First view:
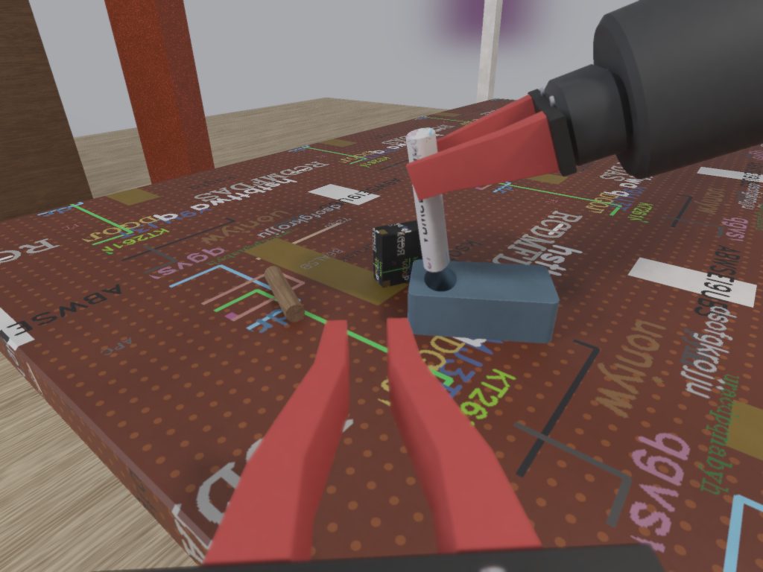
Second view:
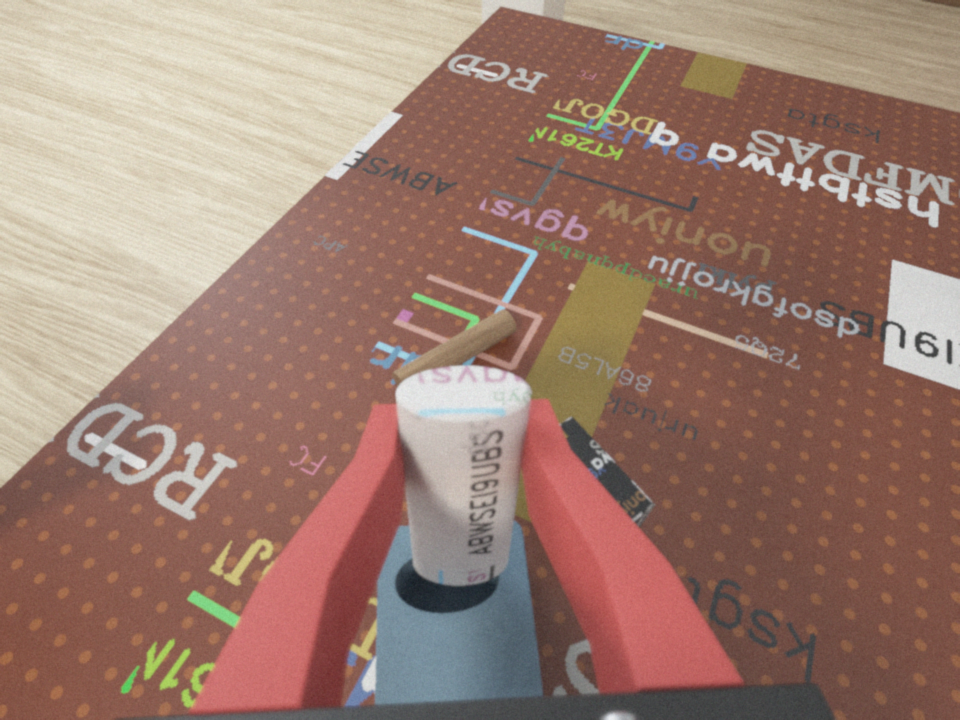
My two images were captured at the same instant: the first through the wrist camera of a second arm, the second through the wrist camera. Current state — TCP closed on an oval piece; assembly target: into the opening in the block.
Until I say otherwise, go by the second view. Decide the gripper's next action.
Swing the oval piece's top 9° towards the camera, pivoting on its tip. Shift the oval piece 4 mm left and 3 mm towards the camera. Then guide it straight in.
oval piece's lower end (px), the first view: (436, 263)
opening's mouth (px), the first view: (440, 278)
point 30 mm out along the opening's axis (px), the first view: (443, 229)
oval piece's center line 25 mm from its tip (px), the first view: (431, 222)
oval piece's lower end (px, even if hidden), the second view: (460, 561)
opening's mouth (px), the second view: (447, 579)
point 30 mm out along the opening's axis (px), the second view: (443, 546)
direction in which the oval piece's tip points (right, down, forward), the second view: [-0.03, 0.71, 0.70]
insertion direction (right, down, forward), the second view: [-0.02, 0.59, 0.81]
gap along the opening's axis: 8 mm
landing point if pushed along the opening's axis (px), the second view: (460, 569)
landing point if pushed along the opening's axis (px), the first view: (436, 274)
